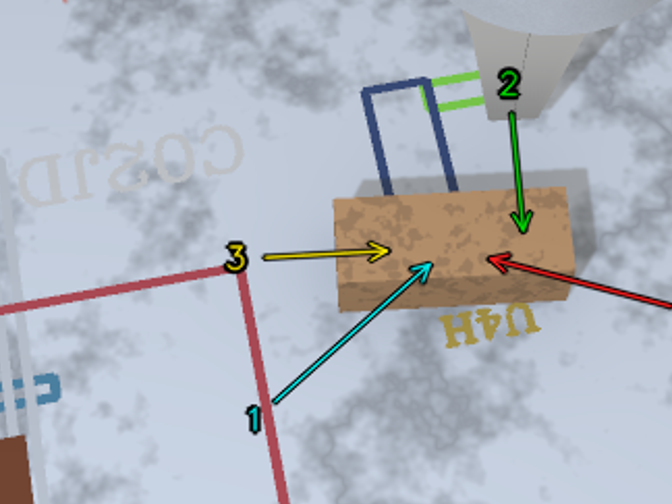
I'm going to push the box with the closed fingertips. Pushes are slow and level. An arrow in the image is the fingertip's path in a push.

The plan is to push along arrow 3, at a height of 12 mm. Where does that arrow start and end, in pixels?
From [265, 257] to [386, 251]

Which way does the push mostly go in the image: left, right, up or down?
right

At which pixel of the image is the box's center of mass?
[451, 250]

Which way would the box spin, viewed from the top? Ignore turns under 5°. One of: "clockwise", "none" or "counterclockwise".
none
